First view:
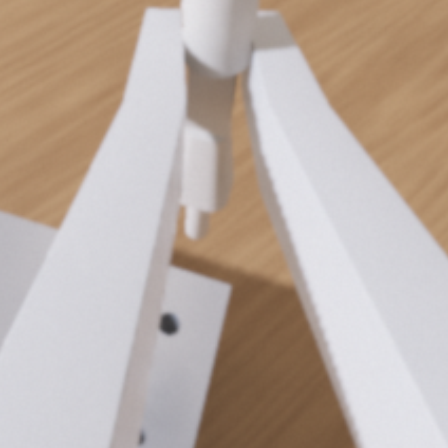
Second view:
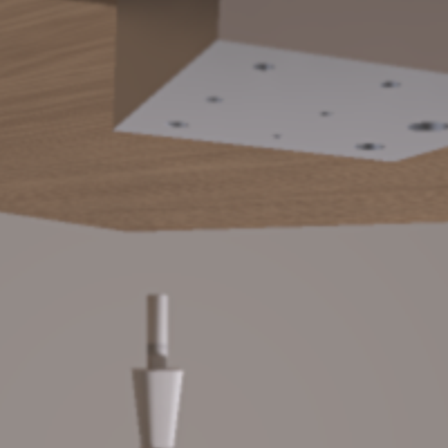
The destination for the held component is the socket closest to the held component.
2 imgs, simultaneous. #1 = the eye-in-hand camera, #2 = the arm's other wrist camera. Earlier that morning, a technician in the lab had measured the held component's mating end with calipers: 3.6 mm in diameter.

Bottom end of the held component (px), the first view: (197, 229)
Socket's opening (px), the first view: (169, 323)
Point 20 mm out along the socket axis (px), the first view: (178, 270)
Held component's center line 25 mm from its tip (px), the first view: (206, 135)
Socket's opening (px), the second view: (177, 124)
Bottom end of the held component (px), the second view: (156, 294)
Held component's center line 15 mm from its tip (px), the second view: (156, 377)
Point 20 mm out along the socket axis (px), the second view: (171, 244)
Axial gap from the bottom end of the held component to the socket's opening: 0.029 m
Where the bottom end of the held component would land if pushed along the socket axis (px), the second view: (164, 127)
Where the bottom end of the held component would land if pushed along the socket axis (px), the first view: (180, 310)
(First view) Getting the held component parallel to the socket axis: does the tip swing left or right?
Left
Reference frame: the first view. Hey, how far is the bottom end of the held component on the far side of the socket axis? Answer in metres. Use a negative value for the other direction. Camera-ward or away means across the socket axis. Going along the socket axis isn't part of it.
+0.003
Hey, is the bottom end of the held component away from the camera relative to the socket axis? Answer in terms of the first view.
Yes
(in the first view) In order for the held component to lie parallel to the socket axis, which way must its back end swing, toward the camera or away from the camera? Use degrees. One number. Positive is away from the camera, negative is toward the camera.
+1
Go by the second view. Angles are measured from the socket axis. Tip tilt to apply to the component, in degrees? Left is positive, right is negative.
-3°
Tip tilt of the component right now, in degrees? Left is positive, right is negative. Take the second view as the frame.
+3°
